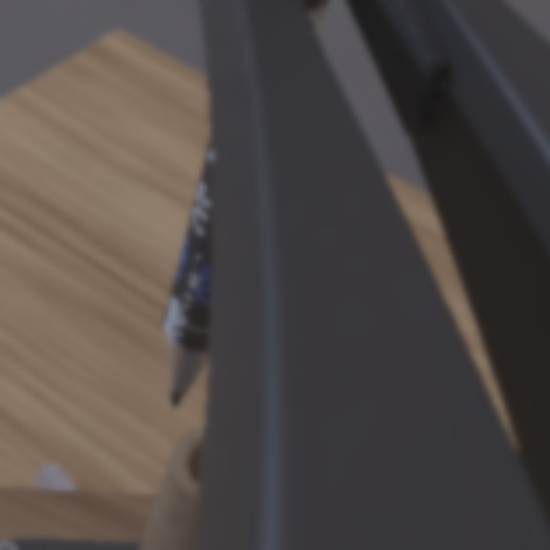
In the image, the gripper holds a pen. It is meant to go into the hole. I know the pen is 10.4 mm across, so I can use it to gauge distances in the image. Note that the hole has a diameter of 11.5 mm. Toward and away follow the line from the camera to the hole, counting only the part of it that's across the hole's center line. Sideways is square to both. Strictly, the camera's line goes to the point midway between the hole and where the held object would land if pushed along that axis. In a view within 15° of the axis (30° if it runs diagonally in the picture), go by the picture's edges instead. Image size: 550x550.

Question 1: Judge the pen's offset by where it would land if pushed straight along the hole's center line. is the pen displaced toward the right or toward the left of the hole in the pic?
toward the left

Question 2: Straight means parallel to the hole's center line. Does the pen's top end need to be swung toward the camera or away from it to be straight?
The top end needs to be swung away from the camera.

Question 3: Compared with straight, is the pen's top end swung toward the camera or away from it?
The top end is swung toward the camera.

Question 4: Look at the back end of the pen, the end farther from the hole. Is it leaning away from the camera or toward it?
Toward it
